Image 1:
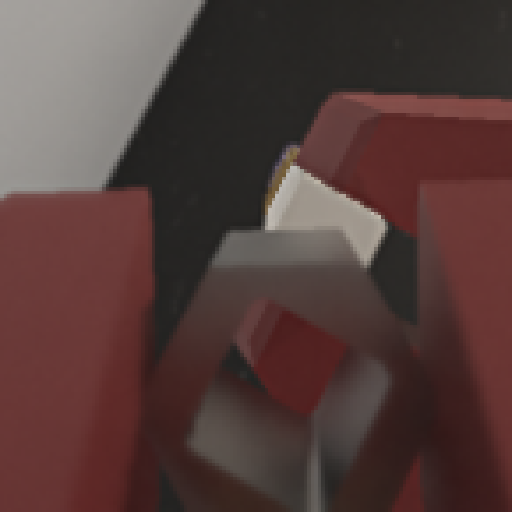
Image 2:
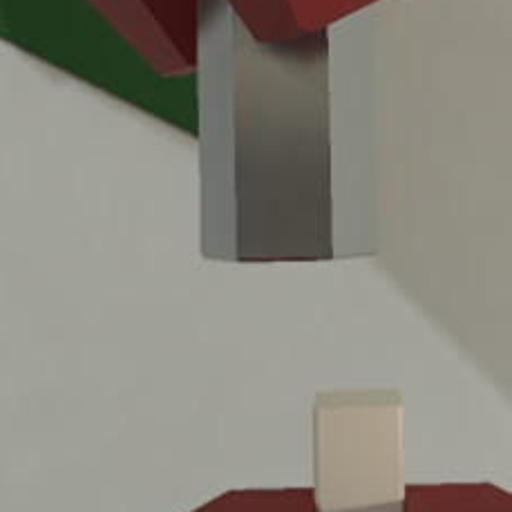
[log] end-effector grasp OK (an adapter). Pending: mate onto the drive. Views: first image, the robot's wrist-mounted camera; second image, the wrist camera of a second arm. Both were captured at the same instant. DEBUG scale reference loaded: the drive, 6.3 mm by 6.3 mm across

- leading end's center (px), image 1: (287, 333)
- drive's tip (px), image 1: (322, 244)
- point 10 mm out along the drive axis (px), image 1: (326, 256)
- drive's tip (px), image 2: (357, 398)
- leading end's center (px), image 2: (289, 257)
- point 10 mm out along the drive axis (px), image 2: (354, 260)
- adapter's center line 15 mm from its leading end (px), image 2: (286, 54)
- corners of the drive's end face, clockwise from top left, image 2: (315, 391), (399, 388), (403, 405), (312, 408)
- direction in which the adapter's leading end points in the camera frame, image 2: [0.02, 1.00, -0.05]
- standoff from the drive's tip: 10.4 mm
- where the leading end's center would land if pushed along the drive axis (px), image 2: (292, 399)
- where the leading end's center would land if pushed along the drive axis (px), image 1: (286, 313)
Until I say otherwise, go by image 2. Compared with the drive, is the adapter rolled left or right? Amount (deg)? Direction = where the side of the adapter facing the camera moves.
0°
